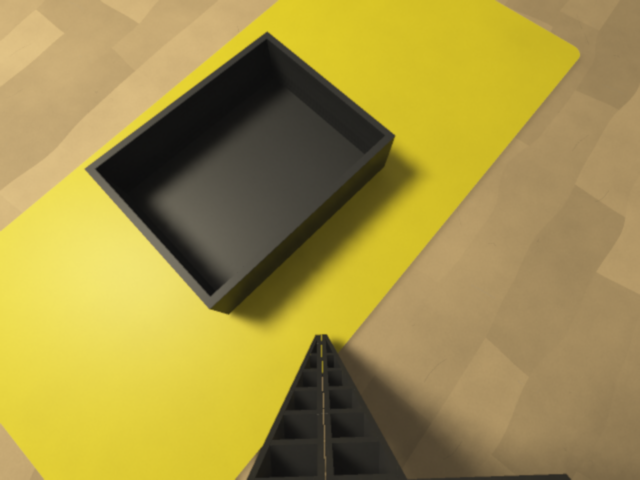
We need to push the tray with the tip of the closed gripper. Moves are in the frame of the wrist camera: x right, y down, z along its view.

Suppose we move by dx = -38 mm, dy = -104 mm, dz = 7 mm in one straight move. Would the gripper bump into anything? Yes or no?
Yes

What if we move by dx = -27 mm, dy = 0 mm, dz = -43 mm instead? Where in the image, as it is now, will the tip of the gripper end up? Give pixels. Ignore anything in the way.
(255, 379)

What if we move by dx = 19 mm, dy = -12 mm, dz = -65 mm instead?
(377, 371)
